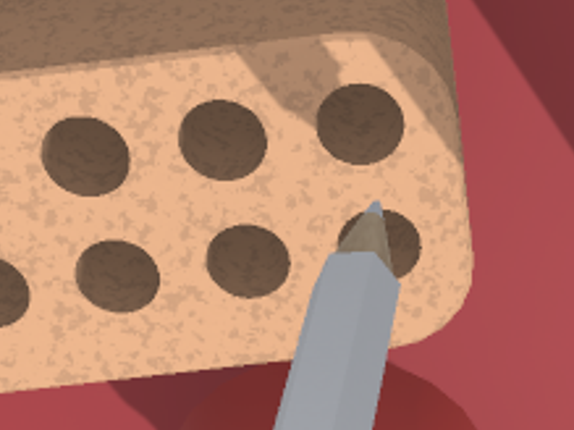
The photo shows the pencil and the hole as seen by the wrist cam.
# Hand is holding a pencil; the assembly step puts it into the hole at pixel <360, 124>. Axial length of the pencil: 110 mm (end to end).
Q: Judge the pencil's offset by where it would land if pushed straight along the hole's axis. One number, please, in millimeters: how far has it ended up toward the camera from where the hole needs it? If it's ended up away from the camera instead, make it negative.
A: -7.6 mm
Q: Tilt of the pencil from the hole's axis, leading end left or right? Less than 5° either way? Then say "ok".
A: right
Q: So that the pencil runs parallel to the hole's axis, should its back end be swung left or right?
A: right
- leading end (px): [376, 203]
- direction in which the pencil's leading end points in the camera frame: [0.07, -0.61, 0.79]
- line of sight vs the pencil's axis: 28°
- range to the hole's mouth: 20.9 cm
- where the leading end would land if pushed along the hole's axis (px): [376, 182]
